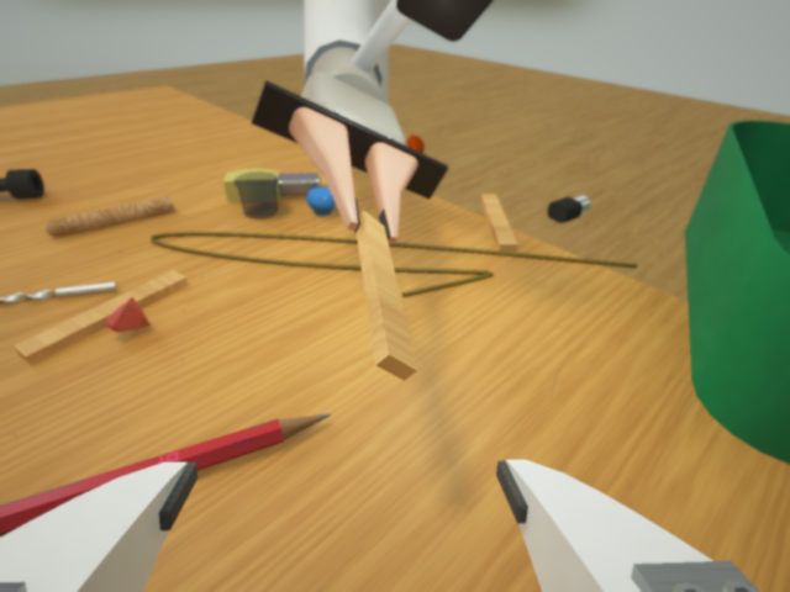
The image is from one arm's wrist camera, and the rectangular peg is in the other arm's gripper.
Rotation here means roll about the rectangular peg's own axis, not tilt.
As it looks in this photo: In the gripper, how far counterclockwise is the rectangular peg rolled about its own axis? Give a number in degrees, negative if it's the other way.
-17.0

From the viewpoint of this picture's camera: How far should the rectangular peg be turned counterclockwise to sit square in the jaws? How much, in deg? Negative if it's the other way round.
17.0

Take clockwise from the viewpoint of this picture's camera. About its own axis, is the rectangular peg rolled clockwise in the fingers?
Yes
